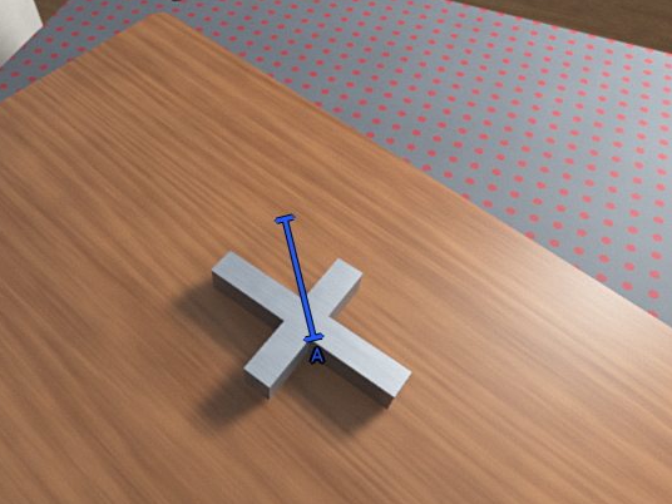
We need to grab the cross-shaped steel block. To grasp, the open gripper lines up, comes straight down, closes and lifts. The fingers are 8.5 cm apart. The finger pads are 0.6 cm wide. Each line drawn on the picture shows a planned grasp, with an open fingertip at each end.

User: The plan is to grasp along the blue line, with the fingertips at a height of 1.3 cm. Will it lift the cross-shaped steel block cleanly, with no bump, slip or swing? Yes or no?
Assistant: No
